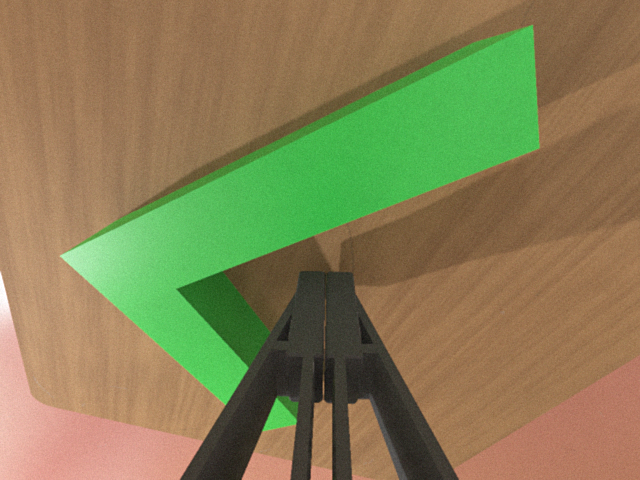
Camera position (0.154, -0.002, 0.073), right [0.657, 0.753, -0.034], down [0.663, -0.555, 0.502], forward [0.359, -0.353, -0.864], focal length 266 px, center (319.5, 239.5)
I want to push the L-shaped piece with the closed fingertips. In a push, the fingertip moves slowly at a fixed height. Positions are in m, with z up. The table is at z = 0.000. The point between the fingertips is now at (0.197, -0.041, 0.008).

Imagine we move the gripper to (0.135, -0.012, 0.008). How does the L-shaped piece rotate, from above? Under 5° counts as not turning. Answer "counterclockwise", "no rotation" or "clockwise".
counterclockwise

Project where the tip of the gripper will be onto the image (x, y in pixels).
(232, 39)

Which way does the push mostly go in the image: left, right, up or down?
up

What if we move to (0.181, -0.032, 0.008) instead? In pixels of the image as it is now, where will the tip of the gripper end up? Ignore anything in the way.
(312, 247)

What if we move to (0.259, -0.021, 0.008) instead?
(472, 367)
